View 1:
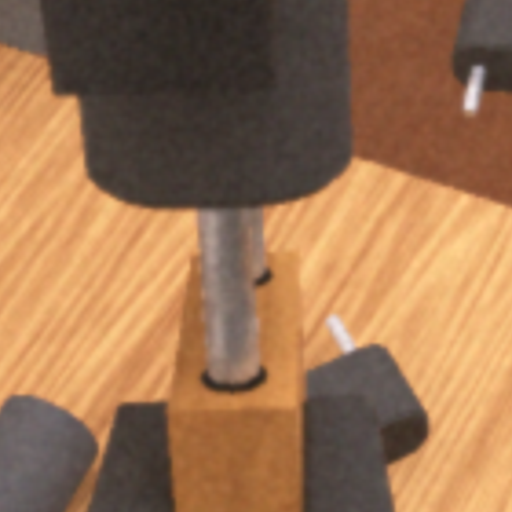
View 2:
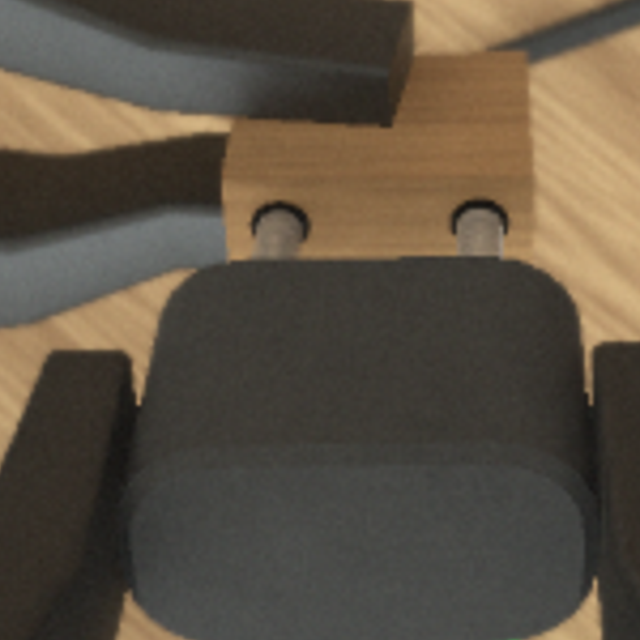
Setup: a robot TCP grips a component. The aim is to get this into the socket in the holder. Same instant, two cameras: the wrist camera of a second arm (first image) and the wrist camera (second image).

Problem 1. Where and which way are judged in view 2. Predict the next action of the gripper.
It's lined up and straight, so slide it straight in.
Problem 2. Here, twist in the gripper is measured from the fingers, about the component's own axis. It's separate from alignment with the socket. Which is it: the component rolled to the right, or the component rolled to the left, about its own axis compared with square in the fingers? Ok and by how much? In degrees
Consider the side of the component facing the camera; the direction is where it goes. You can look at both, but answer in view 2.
0.0 degrees
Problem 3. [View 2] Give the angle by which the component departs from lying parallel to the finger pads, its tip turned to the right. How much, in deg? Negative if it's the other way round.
0.0
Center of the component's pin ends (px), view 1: [238, 322]
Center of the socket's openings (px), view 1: [239, 323]
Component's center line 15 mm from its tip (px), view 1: [228, 167]
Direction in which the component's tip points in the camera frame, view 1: [0.03, 0.90, 0.44]
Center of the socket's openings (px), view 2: [379, 224]
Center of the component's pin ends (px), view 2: [379, 225]
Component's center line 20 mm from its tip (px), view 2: [371, 357]
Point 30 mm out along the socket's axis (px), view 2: [366, 433]
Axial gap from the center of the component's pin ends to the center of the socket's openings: 0.1 mm
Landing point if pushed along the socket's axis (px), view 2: [379, 224]
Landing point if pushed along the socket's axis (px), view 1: [239, 323]
